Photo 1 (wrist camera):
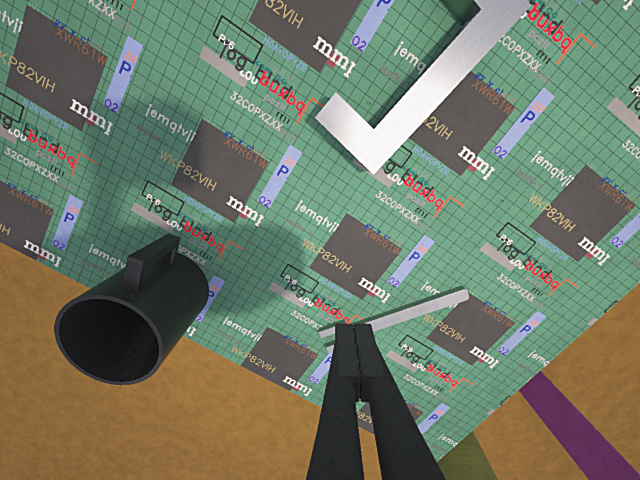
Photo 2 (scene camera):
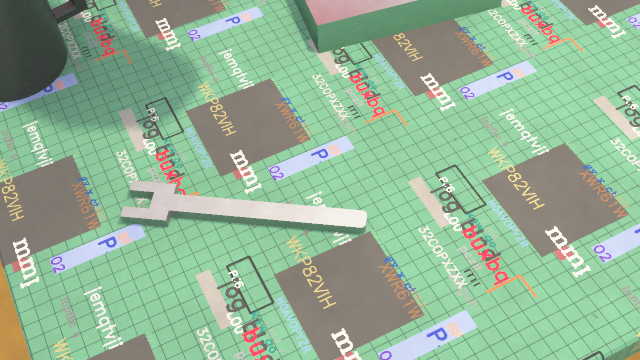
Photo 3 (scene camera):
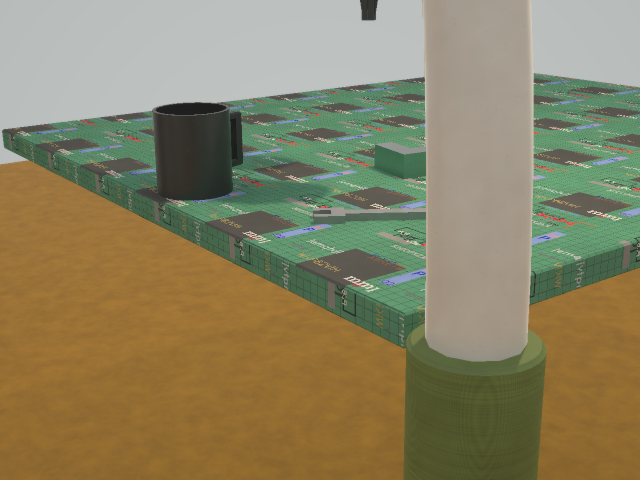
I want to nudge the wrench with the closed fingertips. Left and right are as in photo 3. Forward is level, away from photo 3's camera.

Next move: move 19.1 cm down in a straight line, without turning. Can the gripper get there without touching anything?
No
